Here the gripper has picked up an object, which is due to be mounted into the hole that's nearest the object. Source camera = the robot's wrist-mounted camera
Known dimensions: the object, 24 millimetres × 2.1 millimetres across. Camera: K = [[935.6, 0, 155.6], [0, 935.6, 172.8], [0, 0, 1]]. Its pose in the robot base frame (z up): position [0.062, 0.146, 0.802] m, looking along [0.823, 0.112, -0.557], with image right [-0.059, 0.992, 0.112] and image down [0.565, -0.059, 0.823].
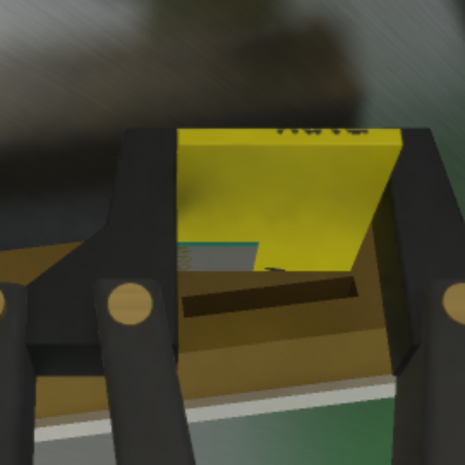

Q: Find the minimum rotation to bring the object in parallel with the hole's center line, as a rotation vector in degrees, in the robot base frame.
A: [0, -3, 2]

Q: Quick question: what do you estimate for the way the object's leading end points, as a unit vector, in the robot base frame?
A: [1.00, 0.07, -0.05]

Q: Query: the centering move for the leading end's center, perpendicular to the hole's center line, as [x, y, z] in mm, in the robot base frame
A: [-0.2, 1.5, 0.8]

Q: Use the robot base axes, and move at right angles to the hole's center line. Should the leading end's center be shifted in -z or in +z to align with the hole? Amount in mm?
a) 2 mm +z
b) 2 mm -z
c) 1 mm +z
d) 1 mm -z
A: c

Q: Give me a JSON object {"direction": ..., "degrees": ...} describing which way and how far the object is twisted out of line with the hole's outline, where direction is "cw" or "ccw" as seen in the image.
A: {"direction": "cw", "degrees": 7}

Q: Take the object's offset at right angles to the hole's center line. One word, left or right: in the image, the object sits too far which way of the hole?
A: left

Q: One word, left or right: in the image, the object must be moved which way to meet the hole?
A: right

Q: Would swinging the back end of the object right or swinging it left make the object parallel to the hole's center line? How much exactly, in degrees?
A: Left, 3°

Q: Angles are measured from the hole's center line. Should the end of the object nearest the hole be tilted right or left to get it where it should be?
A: right

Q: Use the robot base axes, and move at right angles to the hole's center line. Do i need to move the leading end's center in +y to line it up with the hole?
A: Yes

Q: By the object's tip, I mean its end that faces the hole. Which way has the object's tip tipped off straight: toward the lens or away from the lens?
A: Away from the lens, by 2°.

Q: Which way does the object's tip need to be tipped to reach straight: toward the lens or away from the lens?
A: Toward the lens, by 2°.
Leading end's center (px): (261,264)
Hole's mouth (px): (269,296)
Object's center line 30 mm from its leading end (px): (287,145)
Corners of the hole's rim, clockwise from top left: (181,297), (353,275), (358,296), (184,318)
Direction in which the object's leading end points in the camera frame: [0.00, 0.52, 0.86]
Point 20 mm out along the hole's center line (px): (278,226)
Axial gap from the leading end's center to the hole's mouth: 9 mm
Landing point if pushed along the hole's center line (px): (258,293)
